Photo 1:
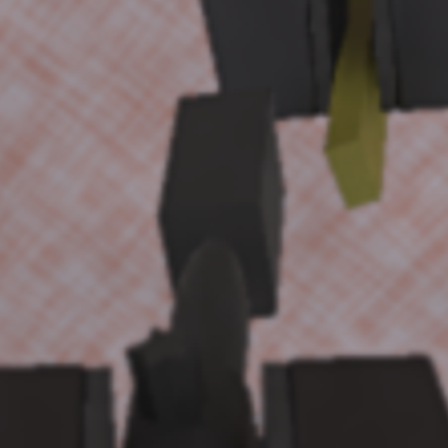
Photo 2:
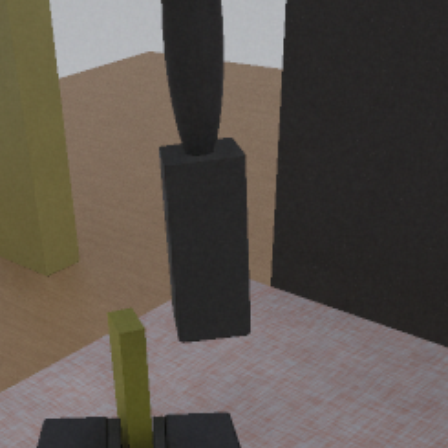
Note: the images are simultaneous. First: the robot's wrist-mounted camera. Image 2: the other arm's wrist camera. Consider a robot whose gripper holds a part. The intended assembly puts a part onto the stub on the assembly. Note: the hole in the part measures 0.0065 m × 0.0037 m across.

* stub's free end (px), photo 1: (352, 175)
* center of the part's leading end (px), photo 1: (232, 145)
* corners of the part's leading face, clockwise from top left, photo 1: (176, 94), (270, 83), (286, 194), (196, 204)
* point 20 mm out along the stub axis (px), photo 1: (339, 286)
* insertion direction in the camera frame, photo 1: [0.16, -0.54, 0.83]
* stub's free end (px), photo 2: (125, 320)
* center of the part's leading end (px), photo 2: (210, 322)
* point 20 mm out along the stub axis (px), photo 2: (111, 148)
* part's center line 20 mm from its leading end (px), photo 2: (198, 137)
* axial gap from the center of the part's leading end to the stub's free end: 1 mm
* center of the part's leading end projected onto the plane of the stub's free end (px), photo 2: (210, 330)
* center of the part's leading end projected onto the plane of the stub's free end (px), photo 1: (233, 140)

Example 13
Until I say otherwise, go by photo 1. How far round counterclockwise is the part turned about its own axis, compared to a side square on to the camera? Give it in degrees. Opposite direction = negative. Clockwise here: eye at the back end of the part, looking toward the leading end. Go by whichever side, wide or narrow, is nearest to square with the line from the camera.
14

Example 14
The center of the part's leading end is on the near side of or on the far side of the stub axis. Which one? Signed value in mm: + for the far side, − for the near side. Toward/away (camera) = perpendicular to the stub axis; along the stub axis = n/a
-1

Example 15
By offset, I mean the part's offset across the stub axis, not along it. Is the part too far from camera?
No

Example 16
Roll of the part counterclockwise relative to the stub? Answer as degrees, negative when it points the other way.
-14

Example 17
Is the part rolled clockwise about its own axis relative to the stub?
yes

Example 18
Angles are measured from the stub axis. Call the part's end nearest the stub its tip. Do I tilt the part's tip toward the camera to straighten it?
No.

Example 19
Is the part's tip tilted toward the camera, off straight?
Yes.

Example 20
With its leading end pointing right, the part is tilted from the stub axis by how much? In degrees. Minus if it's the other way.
-4

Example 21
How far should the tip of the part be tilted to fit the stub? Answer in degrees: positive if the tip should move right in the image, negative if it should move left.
+4°
